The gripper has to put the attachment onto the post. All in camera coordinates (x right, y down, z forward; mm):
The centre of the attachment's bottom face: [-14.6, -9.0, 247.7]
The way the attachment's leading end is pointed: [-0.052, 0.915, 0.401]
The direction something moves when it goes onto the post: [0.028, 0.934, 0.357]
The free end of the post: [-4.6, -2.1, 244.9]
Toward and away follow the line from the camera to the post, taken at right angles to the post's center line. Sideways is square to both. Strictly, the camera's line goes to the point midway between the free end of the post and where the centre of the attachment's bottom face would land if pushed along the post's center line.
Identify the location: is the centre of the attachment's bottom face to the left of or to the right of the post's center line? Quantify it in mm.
9.5 mm left

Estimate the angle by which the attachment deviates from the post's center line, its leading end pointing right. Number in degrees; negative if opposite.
-4

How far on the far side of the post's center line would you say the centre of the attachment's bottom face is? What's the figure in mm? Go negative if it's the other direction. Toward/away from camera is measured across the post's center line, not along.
5.6

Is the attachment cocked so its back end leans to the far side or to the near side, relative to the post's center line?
near side
